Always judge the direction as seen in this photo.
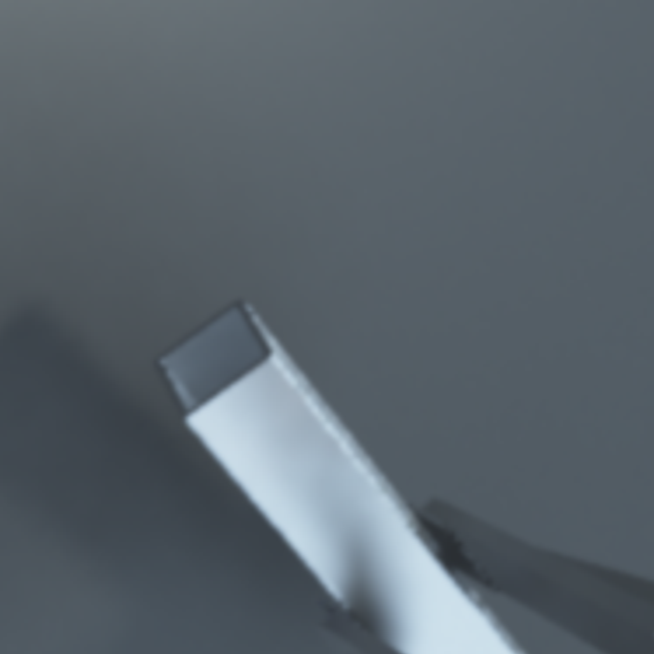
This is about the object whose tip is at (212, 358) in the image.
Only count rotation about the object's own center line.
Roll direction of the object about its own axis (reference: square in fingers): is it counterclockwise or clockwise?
Clockwise

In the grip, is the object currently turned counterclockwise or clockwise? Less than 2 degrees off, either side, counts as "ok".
Clockwise
